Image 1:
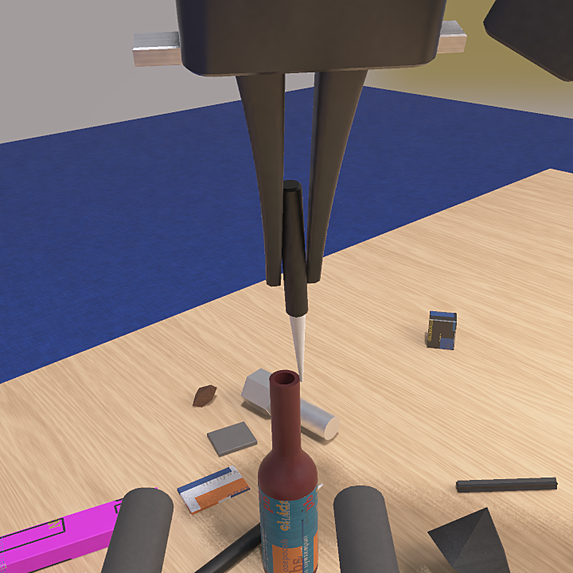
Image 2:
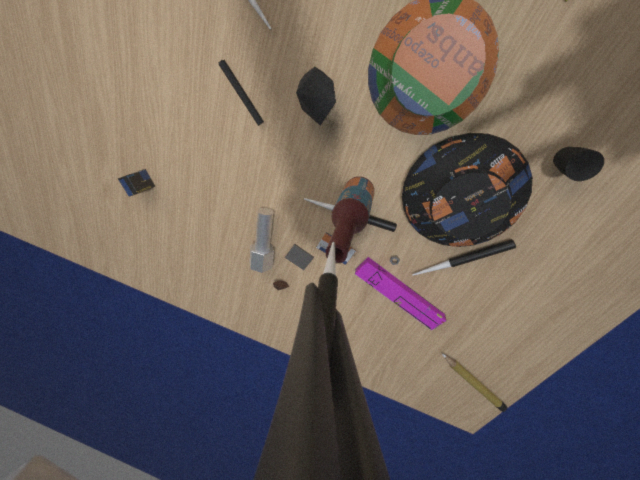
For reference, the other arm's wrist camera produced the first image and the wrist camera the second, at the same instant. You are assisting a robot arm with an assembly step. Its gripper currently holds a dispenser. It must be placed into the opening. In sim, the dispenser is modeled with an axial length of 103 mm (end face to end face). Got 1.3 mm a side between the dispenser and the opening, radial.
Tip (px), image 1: [301, 381]
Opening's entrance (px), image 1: [284, 378]
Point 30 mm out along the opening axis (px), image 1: [282, 324]
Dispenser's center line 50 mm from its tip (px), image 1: [296, 296]
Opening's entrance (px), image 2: [336, 254]
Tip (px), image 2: [333, 243]
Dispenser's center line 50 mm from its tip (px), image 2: [327, 289]
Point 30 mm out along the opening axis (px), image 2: [326, 281]
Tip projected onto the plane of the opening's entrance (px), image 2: [333, 242]
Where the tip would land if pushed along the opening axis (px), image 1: [301, 381]

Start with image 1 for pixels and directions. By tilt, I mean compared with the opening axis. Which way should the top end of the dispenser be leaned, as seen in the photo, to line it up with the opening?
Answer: Right

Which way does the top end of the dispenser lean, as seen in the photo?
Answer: Left

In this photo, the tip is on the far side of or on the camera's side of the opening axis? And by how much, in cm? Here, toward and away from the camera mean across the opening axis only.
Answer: Camera's side, 0.28 cm

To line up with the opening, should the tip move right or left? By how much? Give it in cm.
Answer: Left, 0.81 cm

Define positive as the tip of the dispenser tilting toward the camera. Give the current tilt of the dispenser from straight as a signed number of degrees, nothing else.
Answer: -8

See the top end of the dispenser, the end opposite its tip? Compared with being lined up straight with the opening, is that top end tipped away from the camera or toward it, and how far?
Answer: Toward the camera, 8 degrees.
